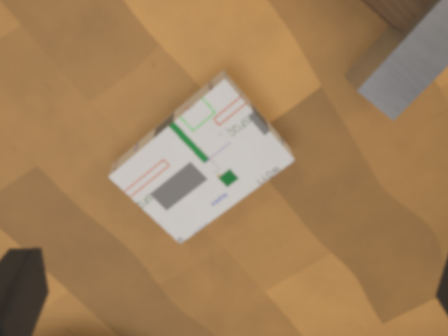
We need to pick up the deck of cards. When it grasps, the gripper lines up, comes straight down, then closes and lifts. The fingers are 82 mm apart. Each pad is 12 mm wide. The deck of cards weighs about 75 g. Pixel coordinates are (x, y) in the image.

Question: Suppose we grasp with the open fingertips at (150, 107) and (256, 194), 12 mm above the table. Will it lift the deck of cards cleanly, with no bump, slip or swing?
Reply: Yes.
